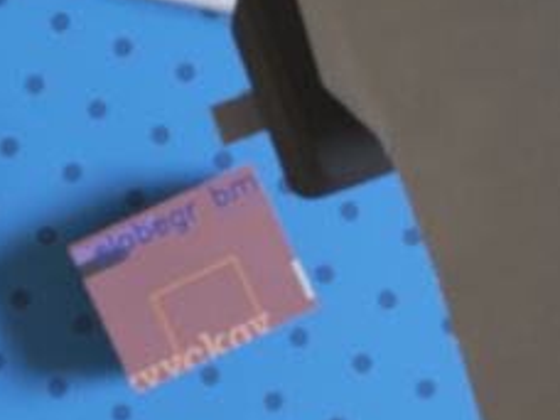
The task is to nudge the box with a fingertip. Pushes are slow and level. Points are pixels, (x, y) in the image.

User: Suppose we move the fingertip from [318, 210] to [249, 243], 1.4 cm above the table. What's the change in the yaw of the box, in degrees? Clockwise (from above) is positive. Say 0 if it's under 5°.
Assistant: 0
